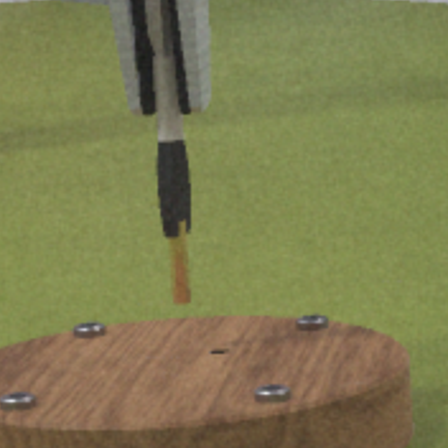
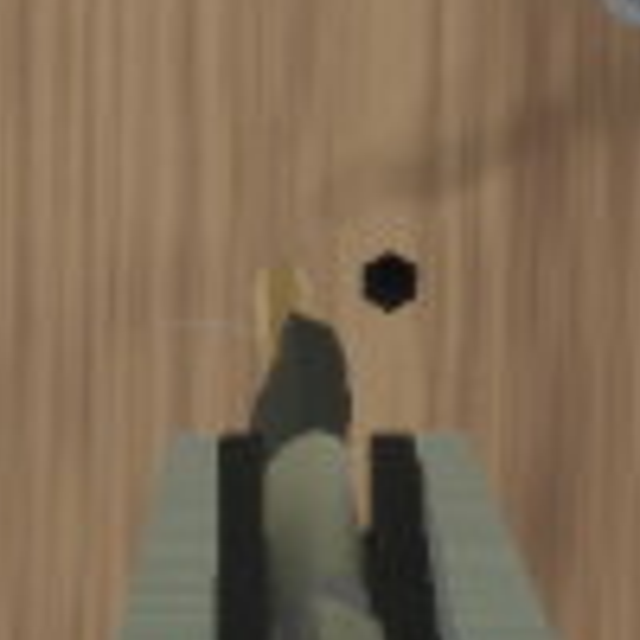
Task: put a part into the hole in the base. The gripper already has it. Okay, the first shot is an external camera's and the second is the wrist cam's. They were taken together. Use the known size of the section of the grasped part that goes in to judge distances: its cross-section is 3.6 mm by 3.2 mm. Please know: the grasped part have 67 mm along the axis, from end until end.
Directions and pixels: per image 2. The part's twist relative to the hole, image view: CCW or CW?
CW
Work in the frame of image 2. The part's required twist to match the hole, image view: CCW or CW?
CCW
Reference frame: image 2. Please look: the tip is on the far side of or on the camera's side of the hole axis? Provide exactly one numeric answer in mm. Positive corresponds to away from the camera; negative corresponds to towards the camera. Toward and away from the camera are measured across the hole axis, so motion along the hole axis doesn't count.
-3.9
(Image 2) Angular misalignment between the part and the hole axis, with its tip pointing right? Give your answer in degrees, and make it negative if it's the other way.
-1.4
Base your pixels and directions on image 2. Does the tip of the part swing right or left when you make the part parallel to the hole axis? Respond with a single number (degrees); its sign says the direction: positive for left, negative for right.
-1.4
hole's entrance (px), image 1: [219, 351]
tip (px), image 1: [182, 302]
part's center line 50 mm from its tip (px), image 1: [164, 44]
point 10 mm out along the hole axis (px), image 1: [214, 302]
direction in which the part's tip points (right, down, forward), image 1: [0.02, 0.94, 0.35]
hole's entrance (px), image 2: [389, 281]
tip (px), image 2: [282, 285]
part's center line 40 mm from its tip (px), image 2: [312, 565]
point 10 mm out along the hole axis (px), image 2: [397, 338]
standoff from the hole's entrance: 9.5 mm
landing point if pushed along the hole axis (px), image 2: [280, 233]
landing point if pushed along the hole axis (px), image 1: [186, 349]
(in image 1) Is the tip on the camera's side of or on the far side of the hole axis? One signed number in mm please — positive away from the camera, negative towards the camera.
4.4
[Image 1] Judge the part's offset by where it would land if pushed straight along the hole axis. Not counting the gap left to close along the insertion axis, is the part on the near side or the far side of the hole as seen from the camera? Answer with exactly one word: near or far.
far
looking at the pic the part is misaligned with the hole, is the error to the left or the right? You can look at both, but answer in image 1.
to the left
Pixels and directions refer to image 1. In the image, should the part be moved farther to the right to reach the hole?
Yes
